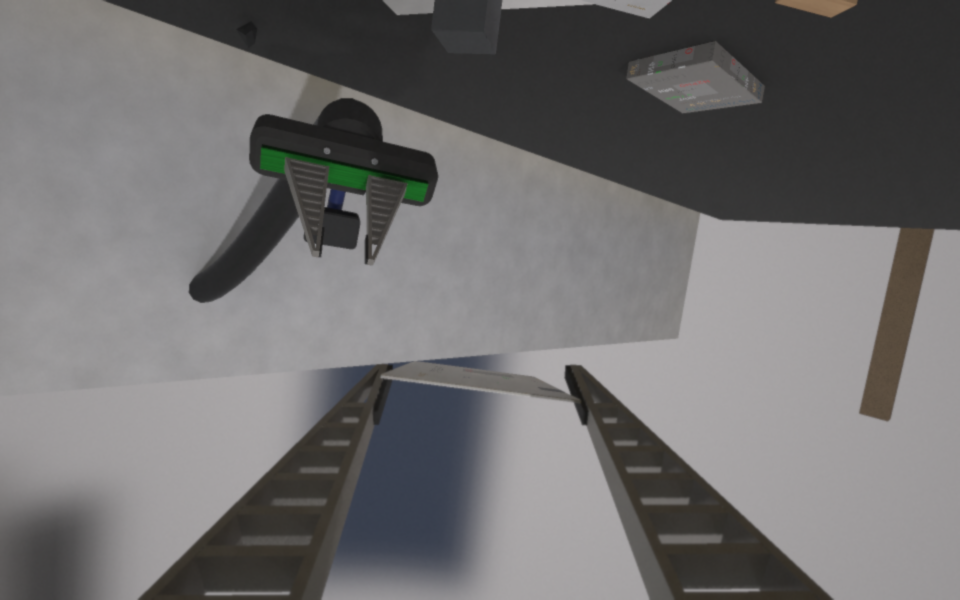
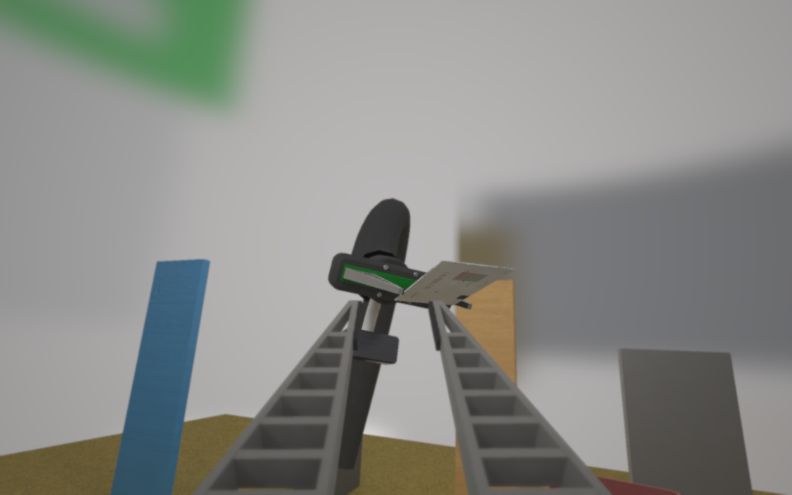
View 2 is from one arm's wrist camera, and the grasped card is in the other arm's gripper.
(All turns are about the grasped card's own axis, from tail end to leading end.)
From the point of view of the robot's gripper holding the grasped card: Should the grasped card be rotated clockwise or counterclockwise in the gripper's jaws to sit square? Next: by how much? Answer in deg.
7 degrees counterclockwise
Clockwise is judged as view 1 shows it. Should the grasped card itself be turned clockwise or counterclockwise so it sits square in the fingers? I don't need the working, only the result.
Counterclockwise
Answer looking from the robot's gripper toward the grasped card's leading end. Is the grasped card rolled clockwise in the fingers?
Yes
